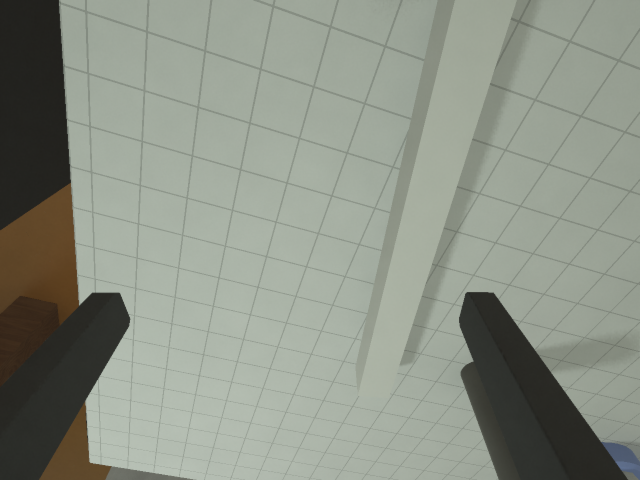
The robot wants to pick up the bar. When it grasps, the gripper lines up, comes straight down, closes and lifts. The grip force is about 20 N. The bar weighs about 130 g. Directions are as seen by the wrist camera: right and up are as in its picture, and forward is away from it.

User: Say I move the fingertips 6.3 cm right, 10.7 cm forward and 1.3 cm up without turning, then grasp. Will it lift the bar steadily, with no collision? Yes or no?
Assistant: Yes

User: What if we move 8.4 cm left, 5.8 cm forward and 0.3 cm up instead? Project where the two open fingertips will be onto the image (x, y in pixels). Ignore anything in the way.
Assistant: (7, 275) and (219, 274)
